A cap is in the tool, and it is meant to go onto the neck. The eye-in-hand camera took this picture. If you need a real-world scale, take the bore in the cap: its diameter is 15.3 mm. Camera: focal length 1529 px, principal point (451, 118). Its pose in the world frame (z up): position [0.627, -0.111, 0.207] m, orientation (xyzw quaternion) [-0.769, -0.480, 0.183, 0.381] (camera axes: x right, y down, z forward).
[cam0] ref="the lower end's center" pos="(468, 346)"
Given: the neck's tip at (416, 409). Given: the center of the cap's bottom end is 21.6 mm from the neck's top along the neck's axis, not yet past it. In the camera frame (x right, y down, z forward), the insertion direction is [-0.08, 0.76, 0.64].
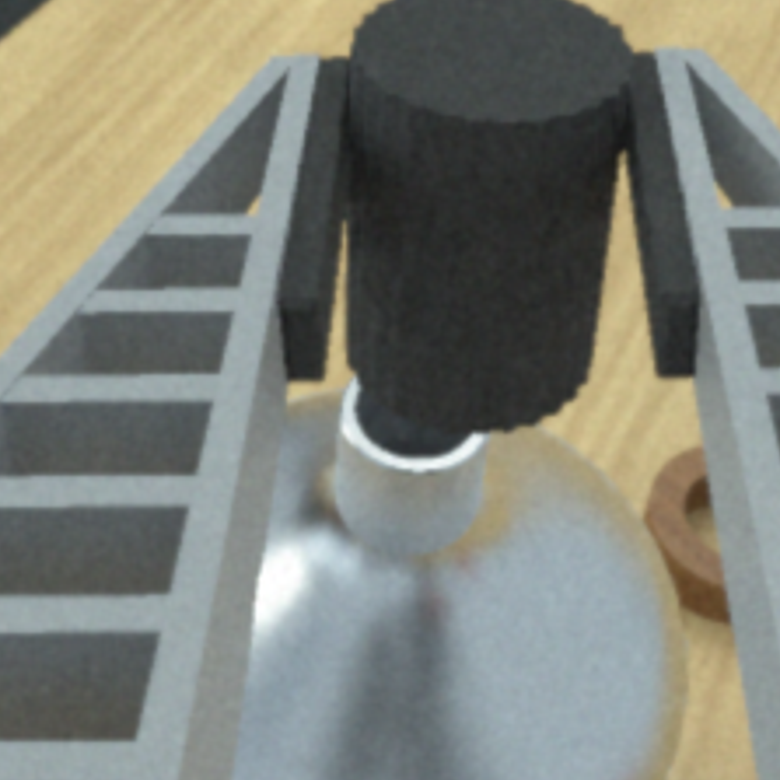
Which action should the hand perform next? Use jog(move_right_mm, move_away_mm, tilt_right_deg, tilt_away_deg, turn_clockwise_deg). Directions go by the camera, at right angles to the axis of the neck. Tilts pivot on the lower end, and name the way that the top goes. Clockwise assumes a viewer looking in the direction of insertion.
jog(-3.6, 11.1, 2, -8, 0)

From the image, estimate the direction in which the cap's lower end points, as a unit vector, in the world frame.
[0.13, -0.04, -0.99]

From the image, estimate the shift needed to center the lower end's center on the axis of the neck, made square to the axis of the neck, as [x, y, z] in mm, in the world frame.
[-11.2, 3.1, 0.0]
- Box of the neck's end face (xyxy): [340, 351, 491, 472]
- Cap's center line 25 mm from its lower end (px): (491, 60)
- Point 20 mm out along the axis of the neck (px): (433, 252)
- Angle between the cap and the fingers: 90 deg
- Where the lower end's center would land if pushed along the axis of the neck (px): (445, 517)
